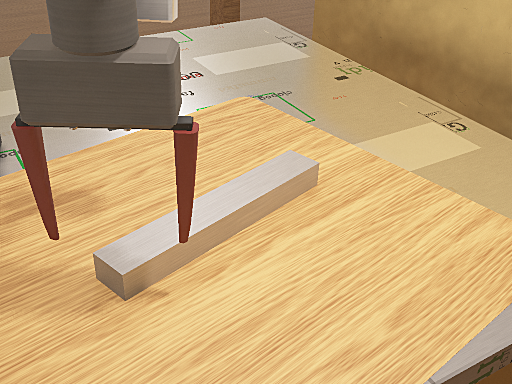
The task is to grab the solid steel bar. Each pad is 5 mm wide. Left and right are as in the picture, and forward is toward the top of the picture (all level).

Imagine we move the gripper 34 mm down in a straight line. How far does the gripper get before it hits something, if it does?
All the way
